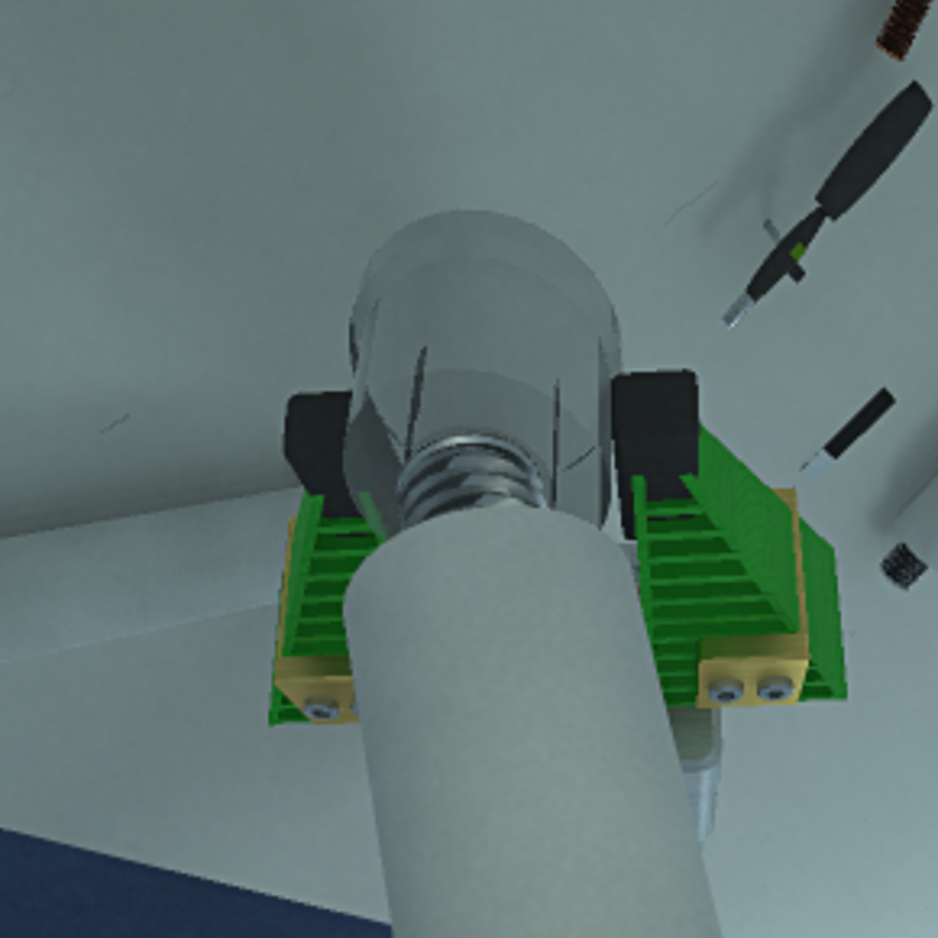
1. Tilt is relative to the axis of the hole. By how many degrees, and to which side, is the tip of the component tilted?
13° to the left
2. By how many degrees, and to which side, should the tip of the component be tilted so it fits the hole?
13° to the right
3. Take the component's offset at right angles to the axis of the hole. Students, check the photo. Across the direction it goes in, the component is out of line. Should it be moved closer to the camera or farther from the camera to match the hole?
Farther
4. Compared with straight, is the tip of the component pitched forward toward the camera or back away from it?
The tip is pitched forward toward the camera.
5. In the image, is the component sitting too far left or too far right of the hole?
Left
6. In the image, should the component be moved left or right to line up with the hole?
Right
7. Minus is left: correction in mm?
1 mm
